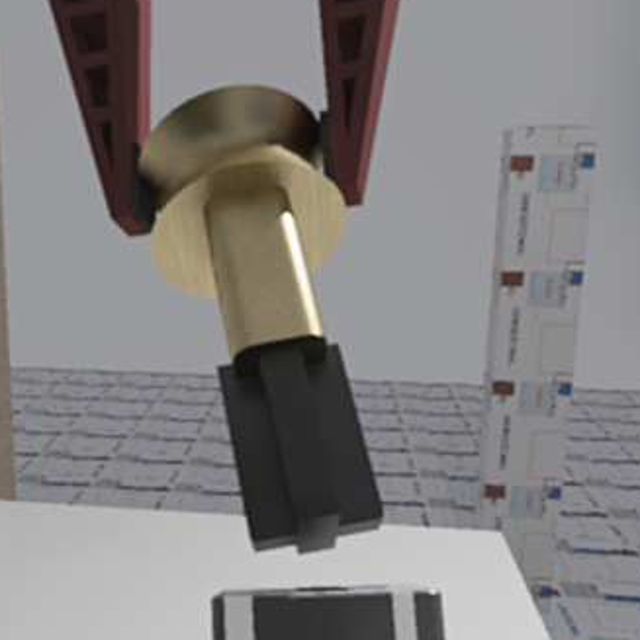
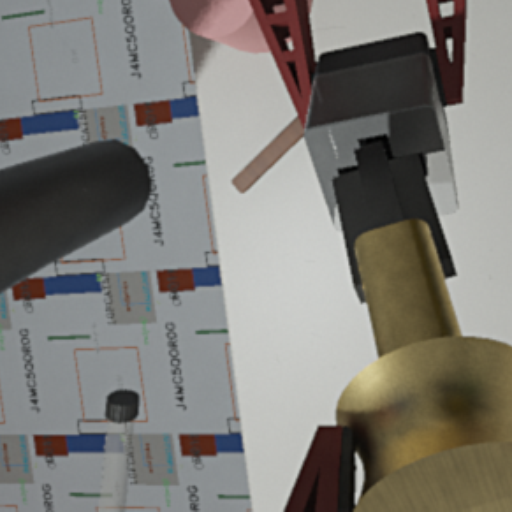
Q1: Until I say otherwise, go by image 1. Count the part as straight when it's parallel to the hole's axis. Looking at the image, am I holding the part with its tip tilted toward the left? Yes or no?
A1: No
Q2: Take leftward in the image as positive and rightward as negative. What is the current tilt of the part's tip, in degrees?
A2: -9°
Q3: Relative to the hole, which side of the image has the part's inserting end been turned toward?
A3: Right
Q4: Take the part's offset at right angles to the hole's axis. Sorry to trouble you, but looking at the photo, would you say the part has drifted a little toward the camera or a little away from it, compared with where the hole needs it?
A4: toward
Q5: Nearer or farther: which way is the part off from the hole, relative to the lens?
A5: Nearer
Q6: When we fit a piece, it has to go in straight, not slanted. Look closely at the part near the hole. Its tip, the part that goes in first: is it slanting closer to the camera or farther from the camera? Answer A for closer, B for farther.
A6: A
